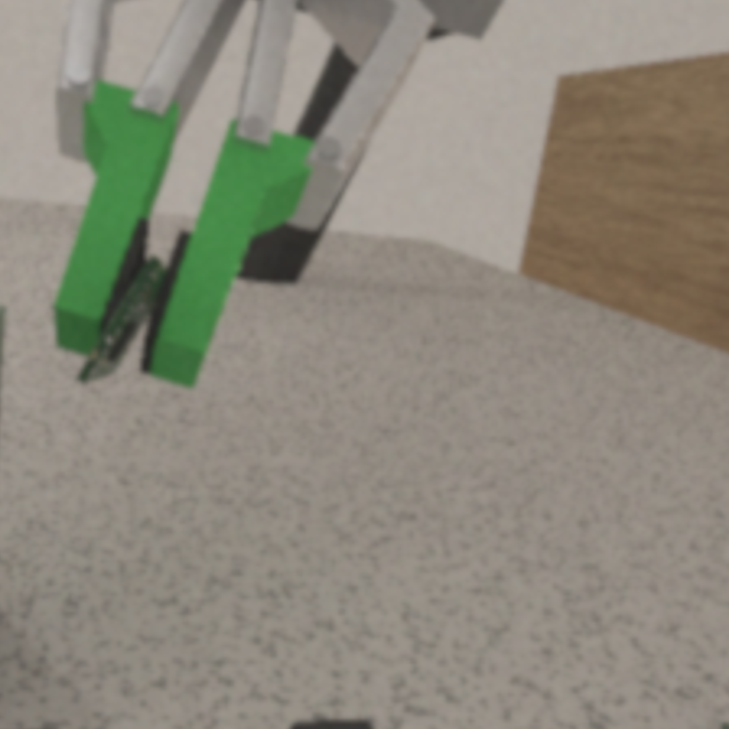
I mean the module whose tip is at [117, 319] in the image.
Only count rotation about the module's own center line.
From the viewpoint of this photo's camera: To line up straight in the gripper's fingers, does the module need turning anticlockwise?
Yes

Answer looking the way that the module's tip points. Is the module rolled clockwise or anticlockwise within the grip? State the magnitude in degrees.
Anticlockwise, 15°

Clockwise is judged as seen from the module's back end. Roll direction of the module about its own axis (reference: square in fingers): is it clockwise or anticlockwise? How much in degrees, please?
Anticlockwise, 15°

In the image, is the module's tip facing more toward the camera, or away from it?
Toward
